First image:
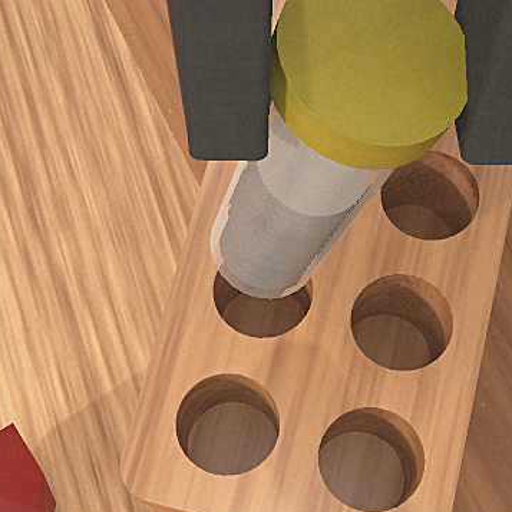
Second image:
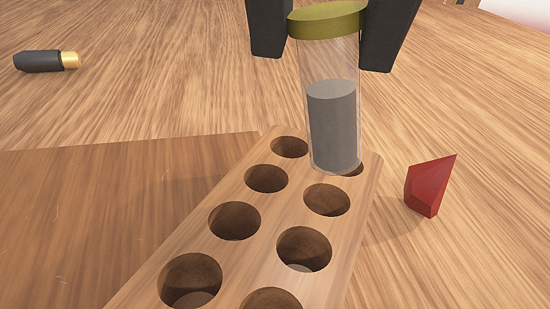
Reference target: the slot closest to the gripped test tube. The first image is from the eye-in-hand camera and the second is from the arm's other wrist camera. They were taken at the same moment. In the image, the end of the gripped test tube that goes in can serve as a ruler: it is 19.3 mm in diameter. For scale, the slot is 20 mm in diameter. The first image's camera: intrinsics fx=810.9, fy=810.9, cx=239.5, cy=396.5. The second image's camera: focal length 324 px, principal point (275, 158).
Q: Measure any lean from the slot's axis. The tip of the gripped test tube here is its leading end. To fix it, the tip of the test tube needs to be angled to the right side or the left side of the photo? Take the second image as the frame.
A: It needs to be angled to the left side.
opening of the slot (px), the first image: (263, 290)
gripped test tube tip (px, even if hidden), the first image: (263, 248)
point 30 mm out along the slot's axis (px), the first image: (261, 222)
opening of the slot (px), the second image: (326, 199)
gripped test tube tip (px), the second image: (335, 161)
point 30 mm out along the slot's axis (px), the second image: (341, 139)
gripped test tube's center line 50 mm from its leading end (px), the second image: (326, 25)
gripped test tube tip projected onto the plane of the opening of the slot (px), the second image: (326, 199)
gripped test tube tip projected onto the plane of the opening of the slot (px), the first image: (263, 290)
